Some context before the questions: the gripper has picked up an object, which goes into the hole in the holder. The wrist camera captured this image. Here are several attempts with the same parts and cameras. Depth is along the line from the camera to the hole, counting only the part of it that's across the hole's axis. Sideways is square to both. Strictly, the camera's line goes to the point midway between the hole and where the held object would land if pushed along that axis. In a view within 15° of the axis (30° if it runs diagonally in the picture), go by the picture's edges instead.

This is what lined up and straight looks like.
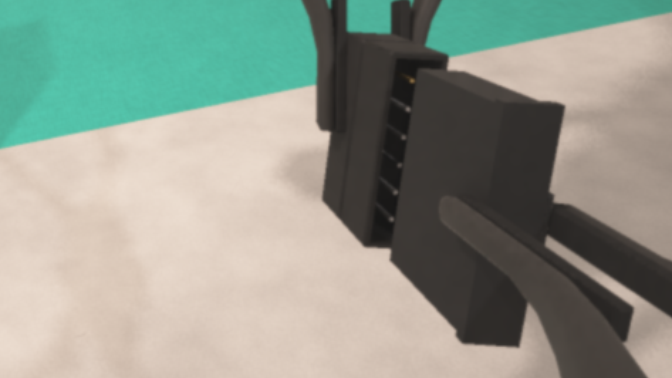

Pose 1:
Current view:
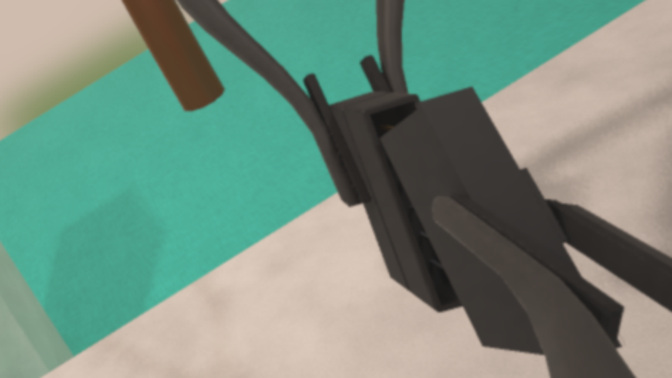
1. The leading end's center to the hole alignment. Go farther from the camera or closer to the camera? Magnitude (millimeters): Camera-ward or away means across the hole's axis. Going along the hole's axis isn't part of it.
1.8 mm closer
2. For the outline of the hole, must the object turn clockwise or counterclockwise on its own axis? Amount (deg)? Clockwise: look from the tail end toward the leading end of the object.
1° counterclockwise
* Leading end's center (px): (449, 229)
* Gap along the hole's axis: 7.6 mm

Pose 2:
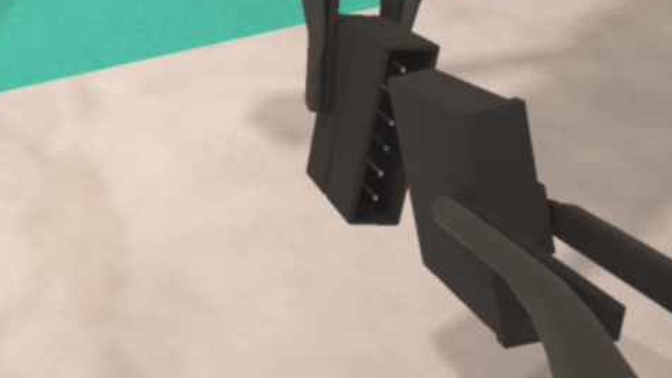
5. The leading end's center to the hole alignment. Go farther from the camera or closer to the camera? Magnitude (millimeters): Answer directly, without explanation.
0.1 mm farther
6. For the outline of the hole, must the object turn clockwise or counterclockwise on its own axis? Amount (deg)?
18° clockwise
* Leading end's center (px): (426, 167)
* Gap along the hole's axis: 12.2 mm

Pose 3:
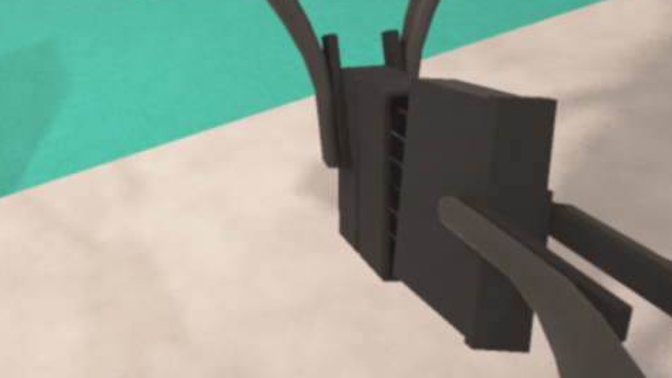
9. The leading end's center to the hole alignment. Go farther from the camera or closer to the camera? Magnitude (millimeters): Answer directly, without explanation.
5.9 mm farther
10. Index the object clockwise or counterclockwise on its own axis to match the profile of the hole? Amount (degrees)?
7° counterclockwise
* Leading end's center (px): (423, 177)
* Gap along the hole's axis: 9.1 mm
